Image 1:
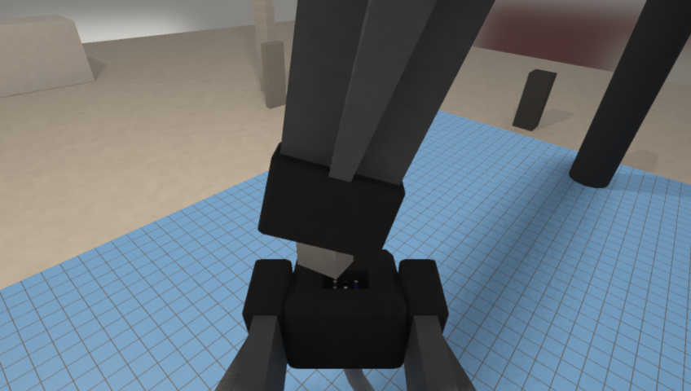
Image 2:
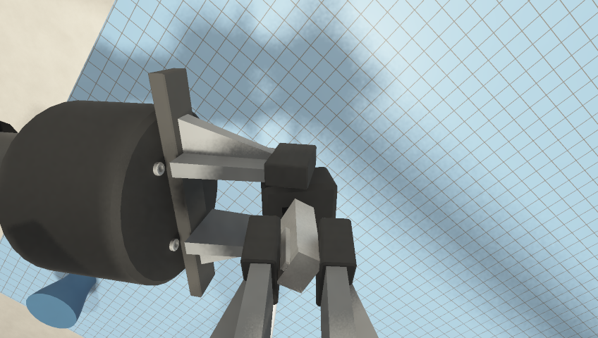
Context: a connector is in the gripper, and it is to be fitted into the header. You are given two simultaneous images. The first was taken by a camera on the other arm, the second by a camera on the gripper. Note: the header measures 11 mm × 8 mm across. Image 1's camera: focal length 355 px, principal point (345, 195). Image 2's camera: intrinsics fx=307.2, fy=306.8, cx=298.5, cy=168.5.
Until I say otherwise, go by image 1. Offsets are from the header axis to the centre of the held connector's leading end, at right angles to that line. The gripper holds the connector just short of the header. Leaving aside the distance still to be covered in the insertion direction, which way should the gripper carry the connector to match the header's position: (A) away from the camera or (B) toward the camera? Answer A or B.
B

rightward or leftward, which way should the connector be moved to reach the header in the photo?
rightward

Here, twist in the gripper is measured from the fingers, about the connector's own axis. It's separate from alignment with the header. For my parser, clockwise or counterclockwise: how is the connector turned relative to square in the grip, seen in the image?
clockwise

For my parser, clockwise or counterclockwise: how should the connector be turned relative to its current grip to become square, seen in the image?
counterclockwise

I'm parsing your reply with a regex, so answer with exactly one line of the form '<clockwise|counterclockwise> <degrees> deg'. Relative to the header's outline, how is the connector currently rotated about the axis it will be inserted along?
clockwise 30 deg

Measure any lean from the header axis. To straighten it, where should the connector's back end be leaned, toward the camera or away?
It should be leaned away from the camera.

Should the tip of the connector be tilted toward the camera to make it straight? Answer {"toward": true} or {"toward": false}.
{"toward": true}
